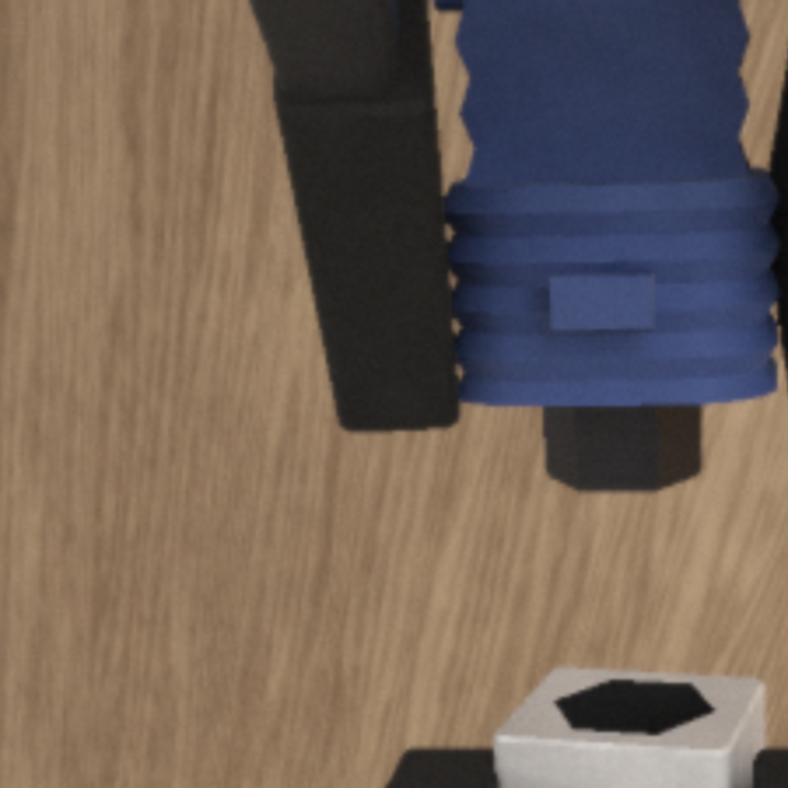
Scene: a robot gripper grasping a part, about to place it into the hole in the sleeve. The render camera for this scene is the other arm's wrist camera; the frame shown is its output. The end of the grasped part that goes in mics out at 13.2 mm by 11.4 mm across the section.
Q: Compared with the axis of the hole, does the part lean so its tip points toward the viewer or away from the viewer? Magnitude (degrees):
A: 0.0°
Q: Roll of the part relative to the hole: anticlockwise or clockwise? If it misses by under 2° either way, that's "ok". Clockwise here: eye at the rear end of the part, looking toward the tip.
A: anticlockwise
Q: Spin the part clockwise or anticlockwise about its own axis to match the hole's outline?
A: clockwise
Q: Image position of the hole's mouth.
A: [633, 705]
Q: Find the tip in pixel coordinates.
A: [623, 476]
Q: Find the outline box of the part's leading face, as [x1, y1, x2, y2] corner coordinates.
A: [553, 462, 694, 492]
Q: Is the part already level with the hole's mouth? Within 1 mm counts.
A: no
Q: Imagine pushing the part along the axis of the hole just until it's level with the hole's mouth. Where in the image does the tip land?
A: [632, 708]
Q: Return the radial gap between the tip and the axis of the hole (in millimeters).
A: 0.7 mm
